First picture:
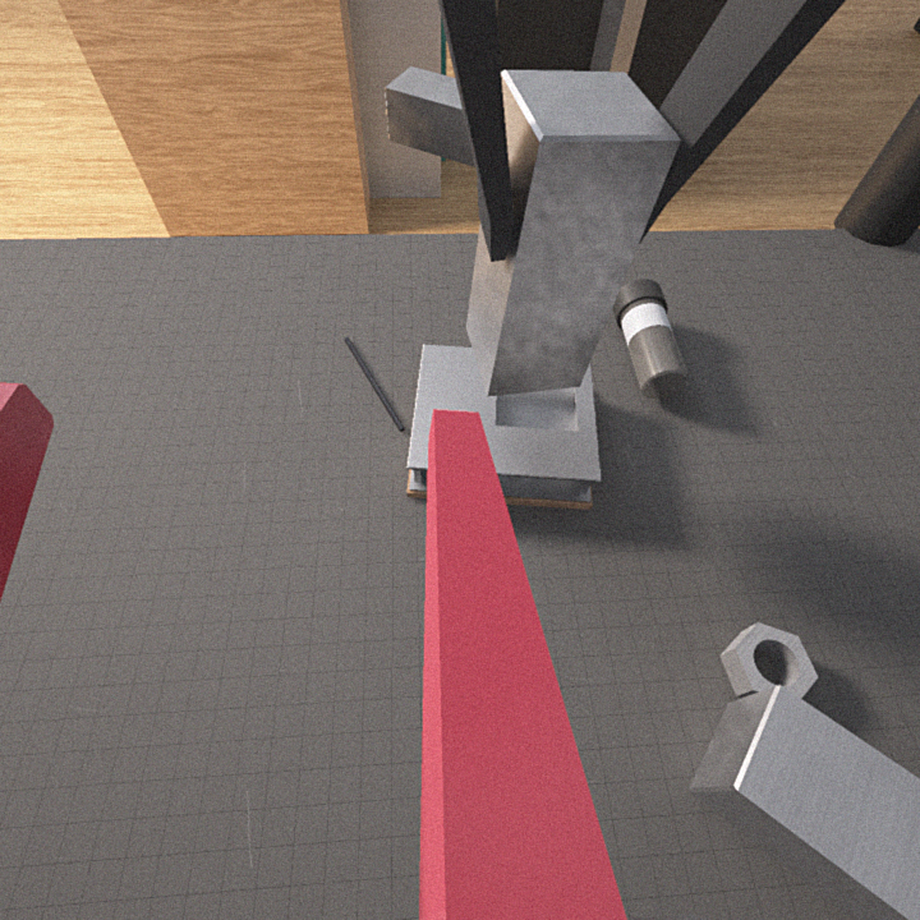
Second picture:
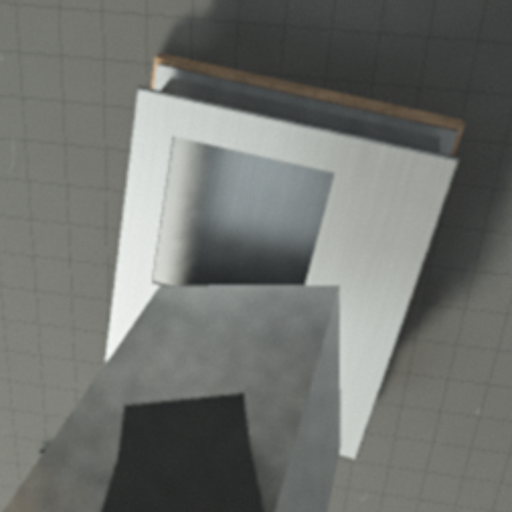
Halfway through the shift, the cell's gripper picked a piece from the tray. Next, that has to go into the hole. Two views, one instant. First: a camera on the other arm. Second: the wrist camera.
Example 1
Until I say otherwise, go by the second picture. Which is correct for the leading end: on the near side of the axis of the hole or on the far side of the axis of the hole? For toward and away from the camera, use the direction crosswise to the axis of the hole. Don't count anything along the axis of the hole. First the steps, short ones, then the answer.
The second picture: leading end at (252, 366), hole at (237, 231)
The first picture: leading end at (520, 358), hole at (536, 395)
Let g be the gap along the axis, d the offset away from the second picture's camera, and s the offset to the right in the second picture
s ≈ 13.0 mm
In the second picture it looks 23.8 mm out along the axis: 0.42 g + 0.91 d - 0.06 s = 23.8
In the first picture it looks 12.9 mm out along the axis: 0.64 g - 0.06 d - 0.77 s = 12.9
Solving: g = 36.7 mm, d = 10.1 mm
Answer: far side
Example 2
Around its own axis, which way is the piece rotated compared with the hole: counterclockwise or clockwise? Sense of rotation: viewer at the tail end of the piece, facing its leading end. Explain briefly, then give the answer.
Across its leading end, its midline runs from (173, 364) to (336, 368)
Matched to the hole, that would run from (174, 345) to (333, 388)
So it's rolled about 15° counterclockwise
Answer: counterclockwise
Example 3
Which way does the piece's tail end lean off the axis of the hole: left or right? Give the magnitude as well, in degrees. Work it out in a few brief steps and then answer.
Leading end at (252, 366)
10 mm back along its center line: (243, 388)
If it were straight, that would be at (245, 392)
The difference has a component of 2.4 px left
At about 5.0 px/mm, that's 2.4 / 5.0 = 0.5 mm
Its tail end leans asin(0.5 / 10) = 3° that way, so its leading end points right
Answer: left, 3 degrees
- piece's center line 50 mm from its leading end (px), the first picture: (550, 245)
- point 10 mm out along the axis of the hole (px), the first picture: (539, 381)
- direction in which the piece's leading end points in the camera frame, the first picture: [-0.10, 0.57, 0.82]
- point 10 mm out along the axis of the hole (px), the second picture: (230, 249)
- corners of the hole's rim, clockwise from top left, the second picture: (172, 135), (335, 172), (296, 318), (151, 283)
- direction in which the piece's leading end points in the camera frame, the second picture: [0.25, -0.54, 0.80]
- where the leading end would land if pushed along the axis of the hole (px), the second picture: (276, 287)
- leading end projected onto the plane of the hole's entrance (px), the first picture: (510, 414)
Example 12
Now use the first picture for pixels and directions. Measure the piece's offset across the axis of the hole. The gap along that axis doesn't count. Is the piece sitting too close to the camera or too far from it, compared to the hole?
Too close
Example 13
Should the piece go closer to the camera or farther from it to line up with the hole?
Farther
